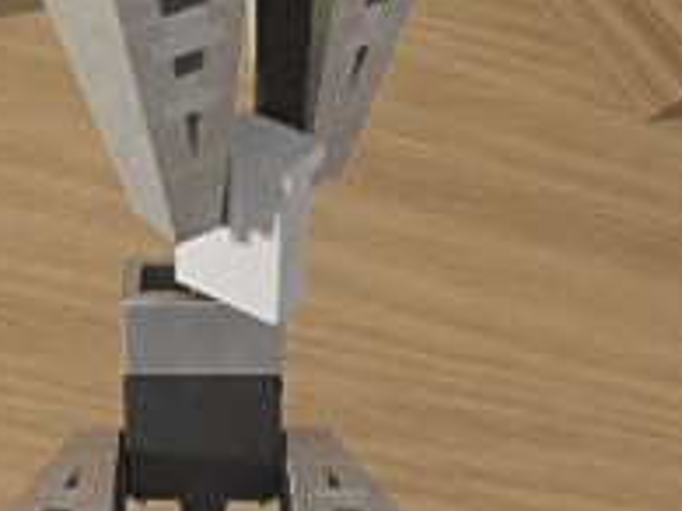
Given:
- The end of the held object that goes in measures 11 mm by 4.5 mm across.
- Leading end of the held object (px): (239, 291)
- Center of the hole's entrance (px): (202, 278)
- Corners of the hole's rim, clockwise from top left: (140, 264), (265, 264), (266, 293), (138, 292)
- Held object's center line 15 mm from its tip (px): (242, 146)
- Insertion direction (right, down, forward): [0.00, 0.82, 0.57]
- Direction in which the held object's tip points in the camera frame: [0.00, 0.74, 0.67]
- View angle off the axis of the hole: 59°
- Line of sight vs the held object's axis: 51°
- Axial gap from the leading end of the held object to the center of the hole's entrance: 0.7 mm
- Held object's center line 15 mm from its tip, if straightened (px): (242, 135)

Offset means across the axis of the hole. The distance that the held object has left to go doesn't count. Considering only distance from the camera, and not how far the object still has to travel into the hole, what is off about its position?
It is too close to the camera

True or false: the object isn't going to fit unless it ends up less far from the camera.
False

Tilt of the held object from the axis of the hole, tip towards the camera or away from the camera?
Away

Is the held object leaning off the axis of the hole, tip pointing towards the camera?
No

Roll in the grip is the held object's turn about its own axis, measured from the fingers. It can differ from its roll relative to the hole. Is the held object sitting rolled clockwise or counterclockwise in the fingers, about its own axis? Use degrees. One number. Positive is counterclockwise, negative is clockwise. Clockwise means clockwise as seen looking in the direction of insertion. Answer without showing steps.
18

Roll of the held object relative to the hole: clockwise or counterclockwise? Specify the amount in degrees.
Clockwise, 36°

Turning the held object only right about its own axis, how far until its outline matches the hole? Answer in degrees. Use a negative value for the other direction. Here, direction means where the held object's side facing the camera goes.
36

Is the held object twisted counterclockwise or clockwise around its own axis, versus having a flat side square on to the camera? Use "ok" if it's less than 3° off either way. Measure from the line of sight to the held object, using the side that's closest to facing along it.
Clockwise
